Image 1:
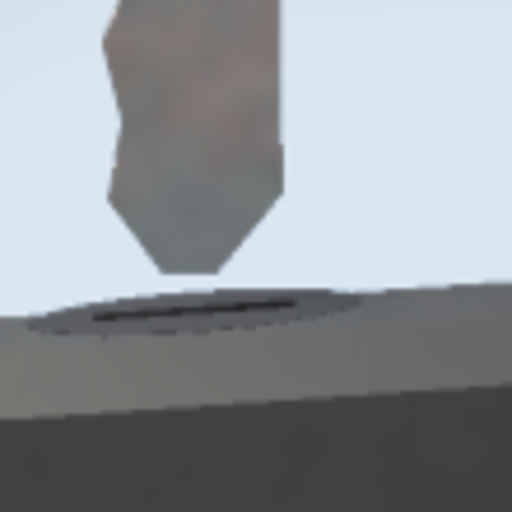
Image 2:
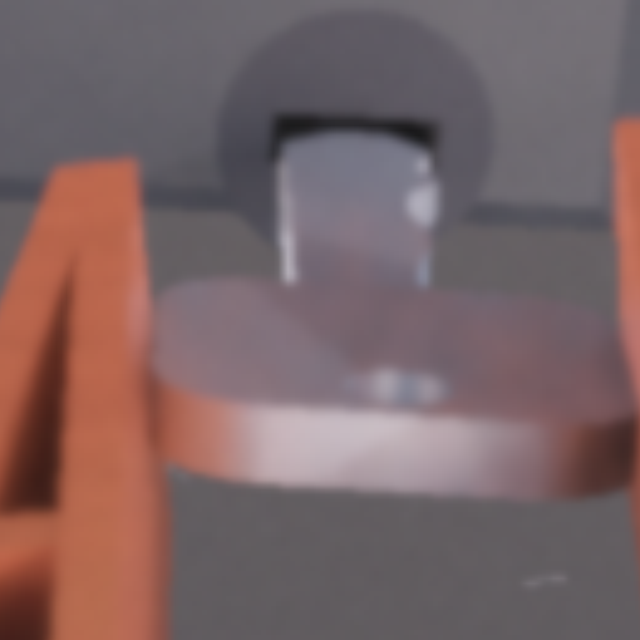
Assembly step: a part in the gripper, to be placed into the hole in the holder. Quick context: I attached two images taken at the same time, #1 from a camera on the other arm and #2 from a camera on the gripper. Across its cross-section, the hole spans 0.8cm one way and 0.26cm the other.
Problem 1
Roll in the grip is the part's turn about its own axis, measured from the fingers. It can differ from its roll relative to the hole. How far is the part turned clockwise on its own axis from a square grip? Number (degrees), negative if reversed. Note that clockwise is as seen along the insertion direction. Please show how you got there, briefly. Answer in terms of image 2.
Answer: Across its tip, its midline runs from (335, 151) to (381, 154)
Square in the fingers, that would run from (335, 154) to (381, 151)
So it's rolled about 9° clockwise
=> 9
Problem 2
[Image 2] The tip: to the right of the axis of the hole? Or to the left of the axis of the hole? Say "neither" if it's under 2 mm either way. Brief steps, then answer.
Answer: Tip at (358, 152), hole at (355, 141)
Gap along the axis ≈ 1.7 mm
Pushed straight in, it lands at (356, 138)
Its miss has a component of 1.4 px right
Scale that way ≈ 21.15 px/mm
Offset = 1.4 / 21.15 = 0.1 mm
=> neither
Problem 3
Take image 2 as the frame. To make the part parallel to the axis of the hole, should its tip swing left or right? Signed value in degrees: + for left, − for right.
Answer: 0
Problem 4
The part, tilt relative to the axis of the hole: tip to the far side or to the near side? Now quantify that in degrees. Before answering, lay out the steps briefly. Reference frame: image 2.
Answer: If it were straight, the part would be seen about 23° from end-on
It's seen about 13° from end-on
Its rear end leans 23 - 13 = 10° to the near side, so its tip points to the far side
=> 10° to the far side
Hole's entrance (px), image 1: (193, 311)
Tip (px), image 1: (190, 267)
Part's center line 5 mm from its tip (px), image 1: (187, 139)
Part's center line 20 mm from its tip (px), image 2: (373, 259)
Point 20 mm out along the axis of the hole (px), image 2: (381, 322)
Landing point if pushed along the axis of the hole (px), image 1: (192, 312)
